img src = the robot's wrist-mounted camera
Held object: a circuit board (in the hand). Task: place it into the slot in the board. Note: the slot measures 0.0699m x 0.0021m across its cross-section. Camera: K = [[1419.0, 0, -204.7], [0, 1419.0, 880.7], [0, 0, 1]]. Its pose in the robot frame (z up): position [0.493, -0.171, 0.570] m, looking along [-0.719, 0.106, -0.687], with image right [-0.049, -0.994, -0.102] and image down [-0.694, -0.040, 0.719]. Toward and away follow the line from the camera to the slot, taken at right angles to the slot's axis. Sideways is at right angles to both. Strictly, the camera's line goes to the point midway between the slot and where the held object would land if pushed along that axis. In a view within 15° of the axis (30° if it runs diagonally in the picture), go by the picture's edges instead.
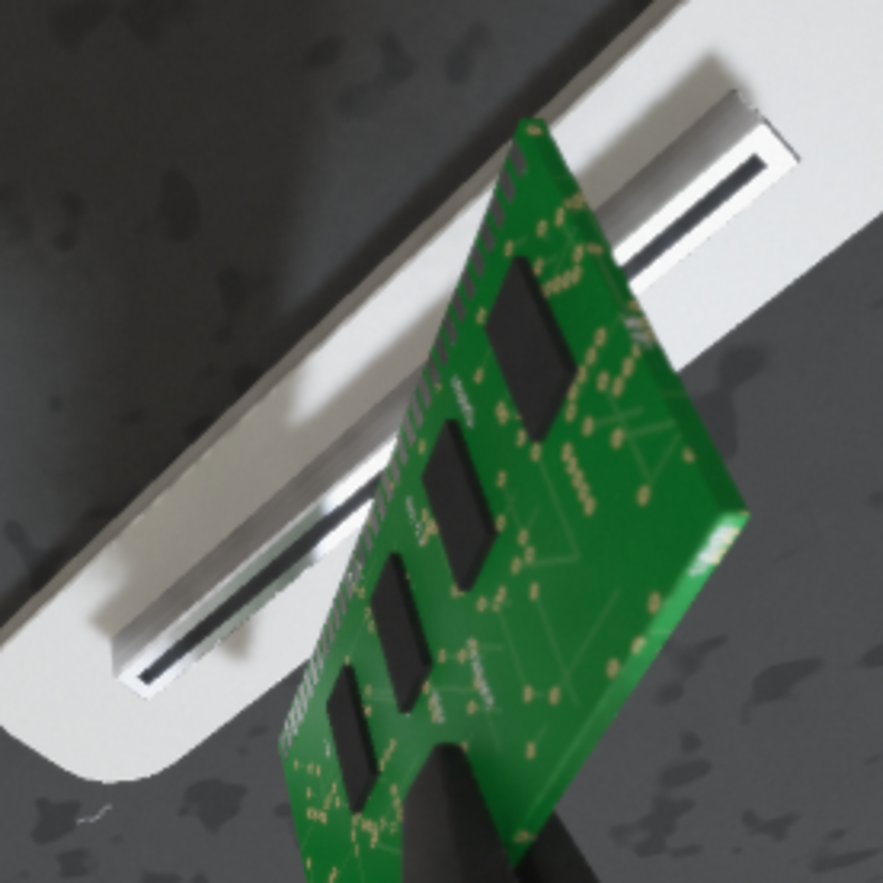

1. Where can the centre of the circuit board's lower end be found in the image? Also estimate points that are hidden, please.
(382, 494)
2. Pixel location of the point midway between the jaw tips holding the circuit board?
(454, 767)
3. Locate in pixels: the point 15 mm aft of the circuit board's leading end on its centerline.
(415, 605)
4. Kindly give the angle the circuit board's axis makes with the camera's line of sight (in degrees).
42
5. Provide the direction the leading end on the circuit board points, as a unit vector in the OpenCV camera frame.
[0.05, -0.81, 0.58]
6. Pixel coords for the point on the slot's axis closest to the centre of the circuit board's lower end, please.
(416, 499)
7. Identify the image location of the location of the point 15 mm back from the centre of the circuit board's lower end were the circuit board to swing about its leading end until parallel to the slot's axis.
(413, 586)
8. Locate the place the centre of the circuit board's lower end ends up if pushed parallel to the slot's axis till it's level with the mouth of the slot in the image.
(369, 456)
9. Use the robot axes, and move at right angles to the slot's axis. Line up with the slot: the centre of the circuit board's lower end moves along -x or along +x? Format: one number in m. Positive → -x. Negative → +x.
0.0006
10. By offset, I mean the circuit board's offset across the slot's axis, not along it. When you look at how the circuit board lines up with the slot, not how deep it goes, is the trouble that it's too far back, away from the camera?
No
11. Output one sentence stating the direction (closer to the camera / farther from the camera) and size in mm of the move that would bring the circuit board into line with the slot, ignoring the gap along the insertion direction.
Move it 2.1 mm farther from the camera.
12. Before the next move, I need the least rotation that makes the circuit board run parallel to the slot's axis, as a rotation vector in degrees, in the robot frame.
[-3, 8, 0]
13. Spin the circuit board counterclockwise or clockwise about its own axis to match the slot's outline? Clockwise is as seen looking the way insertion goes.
Clockwise
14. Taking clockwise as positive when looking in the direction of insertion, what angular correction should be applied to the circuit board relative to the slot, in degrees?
35°
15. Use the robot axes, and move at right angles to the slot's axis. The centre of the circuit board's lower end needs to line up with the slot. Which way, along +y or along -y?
-y
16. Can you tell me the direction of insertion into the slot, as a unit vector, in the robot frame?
[0.00, 0.00, -1.00]
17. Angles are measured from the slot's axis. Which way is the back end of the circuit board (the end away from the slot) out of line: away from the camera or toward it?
Away from the camera
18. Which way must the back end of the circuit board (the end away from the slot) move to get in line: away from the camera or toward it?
Toward it
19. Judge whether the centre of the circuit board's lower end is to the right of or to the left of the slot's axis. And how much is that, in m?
0.0026 m left
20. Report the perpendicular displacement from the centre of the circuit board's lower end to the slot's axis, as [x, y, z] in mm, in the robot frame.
[-0.6, -3.2, 0.0]
